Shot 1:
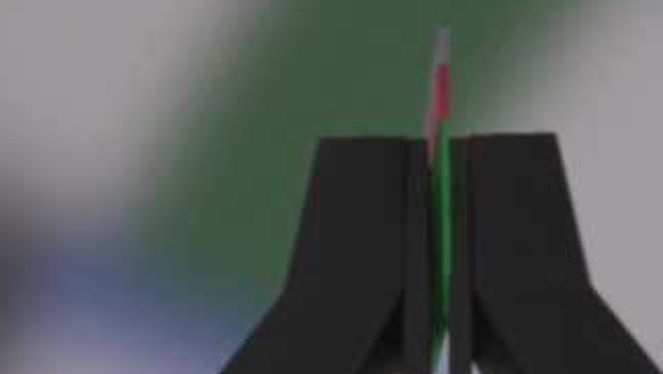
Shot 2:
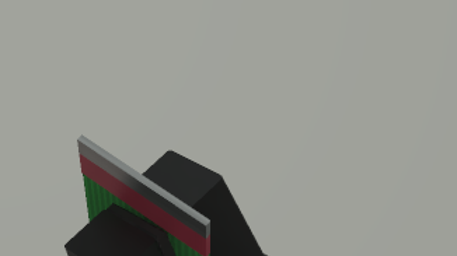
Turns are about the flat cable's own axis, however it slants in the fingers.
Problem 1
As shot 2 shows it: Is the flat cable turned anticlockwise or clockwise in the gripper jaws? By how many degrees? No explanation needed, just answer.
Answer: 5.5° anticlockwise
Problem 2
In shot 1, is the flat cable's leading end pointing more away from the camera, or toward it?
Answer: Away
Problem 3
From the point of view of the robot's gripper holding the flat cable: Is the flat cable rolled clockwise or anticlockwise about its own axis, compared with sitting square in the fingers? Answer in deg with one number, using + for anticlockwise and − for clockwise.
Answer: -5.5
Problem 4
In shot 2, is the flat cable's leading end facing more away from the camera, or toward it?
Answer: Toward
